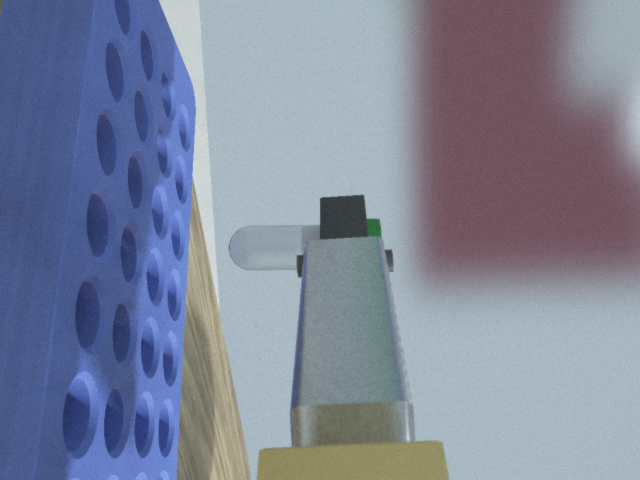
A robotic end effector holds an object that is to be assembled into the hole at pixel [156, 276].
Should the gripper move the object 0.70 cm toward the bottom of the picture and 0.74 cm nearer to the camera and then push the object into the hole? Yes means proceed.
Yes. It's already straight, so go ahead.
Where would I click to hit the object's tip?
(229, 248)
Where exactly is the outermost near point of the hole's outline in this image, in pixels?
(148, 277)
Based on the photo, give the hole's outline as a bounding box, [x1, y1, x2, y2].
[148, 252, 163, 301]
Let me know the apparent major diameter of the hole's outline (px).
49 px
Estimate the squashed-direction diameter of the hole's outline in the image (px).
15 px
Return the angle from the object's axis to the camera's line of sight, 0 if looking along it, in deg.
81°
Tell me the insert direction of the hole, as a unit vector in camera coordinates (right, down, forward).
[-1.00, 0.04, 0.03]
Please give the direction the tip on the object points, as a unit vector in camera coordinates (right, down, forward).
[-1.00, 0.01, 0.01]
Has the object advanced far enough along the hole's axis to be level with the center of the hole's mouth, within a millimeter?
no
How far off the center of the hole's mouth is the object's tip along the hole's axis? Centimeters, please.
1.84 cm
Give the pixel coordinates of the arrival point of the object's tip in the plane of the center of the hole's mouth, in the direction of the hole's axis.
(163, 250)
